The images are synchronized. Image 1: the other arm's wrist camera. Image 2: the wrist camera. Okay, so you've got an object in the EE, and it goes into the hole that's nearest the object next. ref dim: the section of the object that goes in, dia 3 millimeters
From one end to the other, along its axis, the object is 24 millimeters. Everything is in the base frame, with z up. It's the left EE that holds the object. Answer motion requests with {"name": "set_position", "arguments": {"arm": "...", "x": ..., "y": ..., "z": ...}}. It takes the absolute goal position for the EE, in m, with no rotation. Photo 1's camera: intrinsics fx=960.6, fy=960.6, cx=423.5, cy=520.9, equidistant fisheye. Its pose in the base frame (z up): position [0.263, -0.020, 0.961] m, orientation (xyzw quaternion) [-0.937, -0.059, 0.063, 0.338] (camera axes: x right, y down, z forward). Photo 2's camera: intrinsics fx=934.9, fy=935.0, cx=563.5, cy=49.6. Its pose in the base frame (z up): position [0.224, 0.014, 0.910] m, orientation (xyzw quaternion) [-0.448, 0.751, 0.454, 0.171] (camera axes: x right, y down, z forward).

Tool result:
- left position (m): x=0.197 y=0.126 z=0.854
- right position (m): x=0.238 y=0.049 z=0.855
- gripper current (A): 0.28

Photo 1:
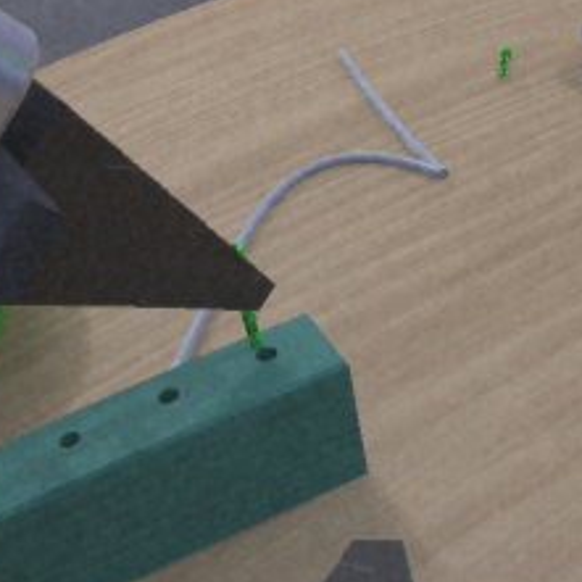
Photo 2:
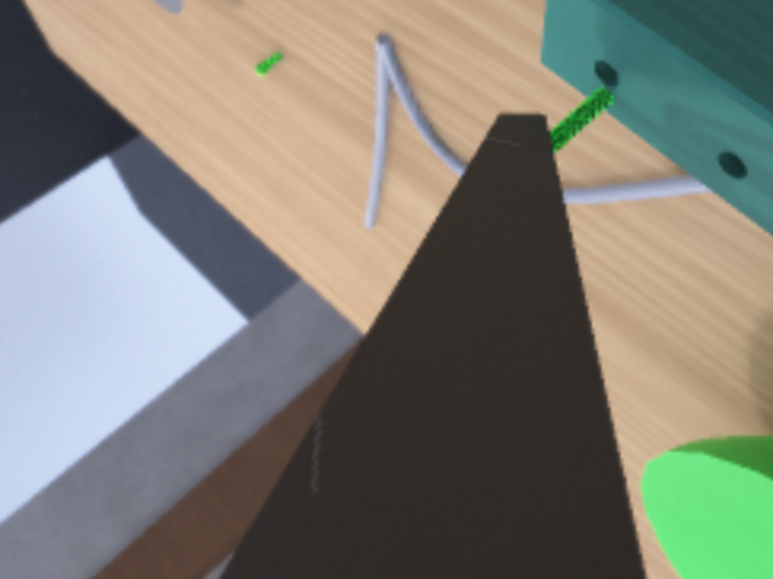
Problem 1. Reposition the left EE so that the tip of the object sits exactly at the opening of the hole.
{"name": "set_position", "arguments": {"arm": "left", "x": 0.200, "y": 0.123, "z": 0.854}}

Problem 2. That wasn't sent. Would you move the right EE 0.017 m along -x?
{"name": "set_position", "arguments": {"arm": "right", "x": 0.221, "y": 0.049, "z": 0.855}}
